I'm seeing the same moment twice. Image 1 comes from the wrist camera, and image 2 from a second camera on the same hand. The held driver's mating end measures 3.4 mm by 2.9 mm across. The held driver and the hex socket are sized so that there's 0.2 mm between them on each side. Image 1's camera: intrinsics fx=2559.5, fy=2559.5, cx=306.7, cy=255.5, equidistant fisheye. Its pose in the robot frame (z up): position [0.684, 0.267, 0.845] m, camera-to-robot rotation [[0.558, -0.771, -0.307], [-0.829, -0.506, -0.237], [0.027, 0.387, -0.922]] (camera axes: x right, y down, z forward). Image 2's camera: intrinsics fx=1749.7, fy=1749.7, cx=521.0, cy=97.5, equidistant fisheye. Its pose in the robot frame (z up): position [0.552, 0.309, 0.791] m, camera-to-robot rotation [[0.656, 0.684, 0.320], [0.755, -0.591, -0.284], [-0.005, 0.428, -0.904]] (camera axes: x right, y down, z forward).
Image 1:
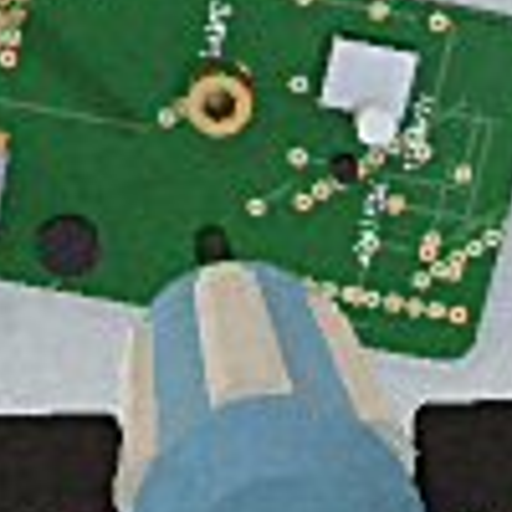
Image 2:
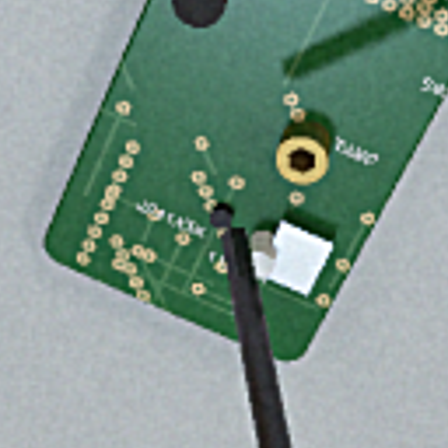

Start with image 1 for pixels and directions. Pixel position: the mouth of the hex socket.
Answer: [219, 105]
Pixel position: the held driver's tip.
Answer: [210, 238]
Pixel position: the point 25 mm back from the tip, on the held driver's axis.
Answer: [218, 274]
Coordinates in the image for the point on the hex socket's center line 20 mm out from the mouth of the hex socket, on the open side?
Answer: [218, 174]
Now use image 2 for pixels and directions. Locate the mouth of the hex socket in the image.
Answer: [301, 160]
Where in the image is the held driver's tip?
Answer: [234, 236]
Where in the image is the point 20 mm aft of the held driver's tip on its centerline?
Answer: [254, 343]
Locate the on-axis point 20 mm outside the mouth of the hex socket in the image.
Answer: [282, 238]
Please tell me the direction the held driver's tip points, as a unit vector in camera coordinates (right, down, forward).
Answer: [-0.24, -0.51, 0.83]
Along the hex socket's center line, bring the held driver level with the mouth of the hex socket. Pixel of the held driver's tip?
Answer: [262, 145]
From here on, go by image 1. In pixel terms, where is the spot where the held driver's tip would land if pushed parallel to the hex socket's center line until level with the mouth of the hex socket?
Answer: [212, 154]
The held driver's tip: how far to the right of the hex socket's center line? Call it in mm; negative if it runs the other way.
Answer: -0.6
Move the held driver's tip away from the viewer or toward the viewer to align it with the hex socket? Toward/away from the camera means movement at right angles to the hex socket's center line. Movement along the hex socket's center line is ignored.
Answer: toward
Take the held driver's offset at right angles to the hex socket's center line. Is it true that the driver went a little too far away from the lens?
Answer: Yes
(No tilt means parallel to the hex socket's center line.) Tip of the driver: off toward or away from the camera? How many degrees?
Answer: Away, 15.3°
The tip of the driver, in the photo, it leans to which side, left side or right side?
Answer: left
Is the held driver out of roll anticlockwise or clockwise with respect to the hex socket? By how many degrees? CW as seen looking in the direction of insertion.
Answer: Unclear from this view: probably between 2.0° anticlockwise and 38.0° anticlockwise. I'd look again from closer, or from another side.
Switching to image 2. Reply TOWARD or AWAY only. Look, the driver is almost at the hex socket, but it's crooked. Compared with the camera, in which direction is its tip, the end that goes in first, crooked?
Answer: TOWARD
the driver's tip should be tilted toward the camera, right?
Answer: no
